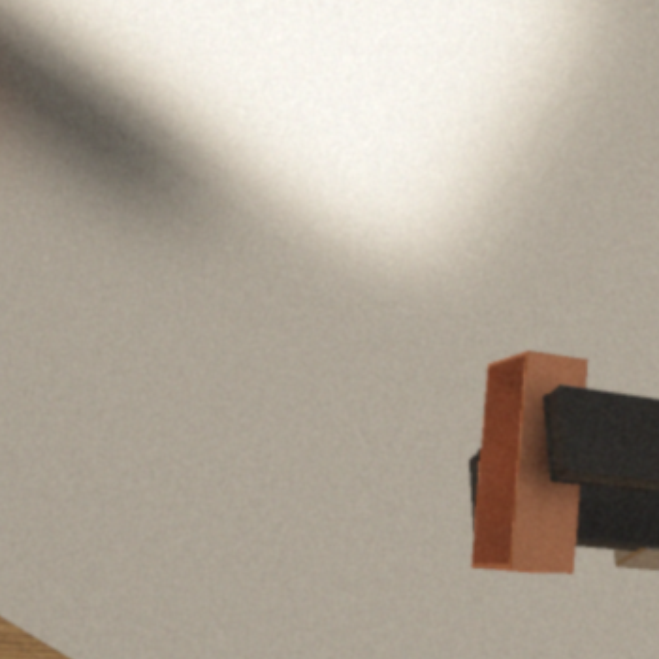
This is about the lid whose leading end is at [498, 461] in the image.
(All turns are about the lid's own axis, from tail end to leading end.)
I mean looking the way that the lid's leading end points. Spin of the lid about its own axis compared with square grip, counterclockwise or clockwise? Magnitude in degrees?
17.9 deg counterclockwise
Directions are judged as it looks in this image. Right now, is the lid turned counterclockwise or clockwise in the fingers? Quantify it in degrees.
17.9 deg clockwise
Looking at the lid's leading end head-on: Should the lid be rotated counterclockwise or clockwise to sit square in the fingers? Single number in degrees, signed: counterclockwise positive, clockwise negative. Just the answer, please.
17.9
